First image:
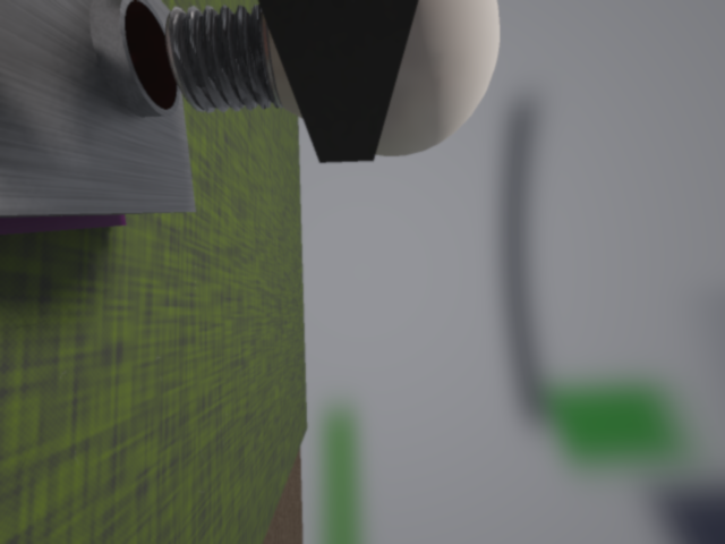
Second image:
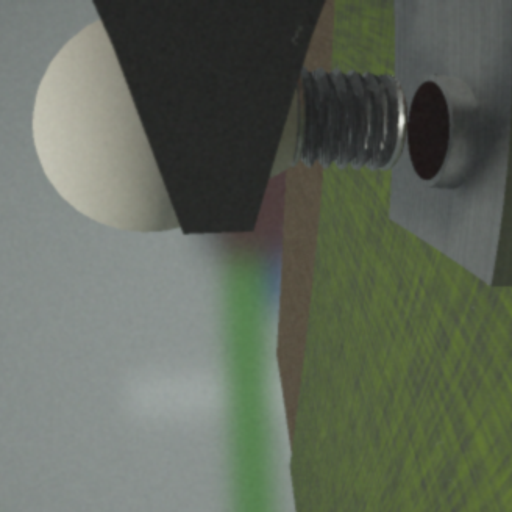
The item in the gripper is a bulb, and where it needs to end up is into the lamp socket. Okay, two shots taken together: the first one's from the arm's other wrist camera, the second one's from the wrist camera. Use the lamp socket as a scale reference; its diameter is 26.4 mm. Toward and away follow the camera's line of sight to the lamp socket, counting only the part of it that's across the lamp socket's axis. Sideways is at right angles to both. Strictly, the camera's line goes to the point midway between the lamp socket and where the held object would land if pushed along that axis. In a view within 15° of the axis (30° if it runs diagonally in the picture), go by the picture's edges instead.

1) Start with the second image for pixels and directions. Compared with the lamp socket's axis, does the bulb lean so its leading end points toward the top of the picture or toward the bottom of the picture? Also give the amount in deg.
1 degree down
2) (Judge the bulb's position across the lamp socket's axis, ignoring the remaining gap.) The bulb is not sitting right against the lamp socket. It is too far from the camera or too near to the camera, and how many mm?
Too far from the camera, by 2 mm.
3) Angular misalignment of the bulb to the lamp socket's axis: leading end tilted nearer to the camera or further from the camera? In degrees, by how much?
1 degree further
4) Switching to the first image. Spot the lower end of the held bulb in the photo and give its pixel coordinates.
(187, 63)
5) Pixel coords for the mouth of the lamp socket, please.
(154, 58)
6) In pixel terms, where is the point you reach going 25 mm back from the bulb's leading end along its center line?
(276, 59)
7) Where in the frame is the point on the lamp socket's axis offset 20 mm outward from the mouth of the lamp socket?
(225, 56)
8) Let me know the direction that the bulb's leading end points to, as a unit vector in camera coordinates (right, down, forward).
[-1.00, 0.06, -0.01]
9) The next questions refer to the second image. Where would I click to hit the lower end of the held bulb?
(389, 123)
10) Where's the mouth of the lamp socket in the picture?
(426, 130)
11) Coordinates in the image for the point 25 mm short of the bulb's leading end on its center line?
(292, 116)
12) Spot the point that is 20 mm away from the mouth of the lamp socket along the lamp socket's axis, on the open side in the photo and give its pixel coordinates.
(352, 124)
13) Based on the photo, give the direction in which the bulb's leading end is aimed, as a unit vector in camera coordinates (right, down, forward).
[1.00, -0.04, 0.05]
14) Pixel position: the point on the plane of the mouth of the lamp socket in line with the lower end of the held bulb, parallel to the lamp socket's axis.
(423, 126)
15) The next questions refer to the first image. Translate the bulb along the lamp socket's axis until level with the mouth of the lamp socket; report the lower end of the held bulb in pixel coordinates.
(153, 64)
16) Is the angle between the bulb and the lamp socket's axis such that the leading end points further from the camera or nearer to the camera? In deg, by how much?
1 degree further
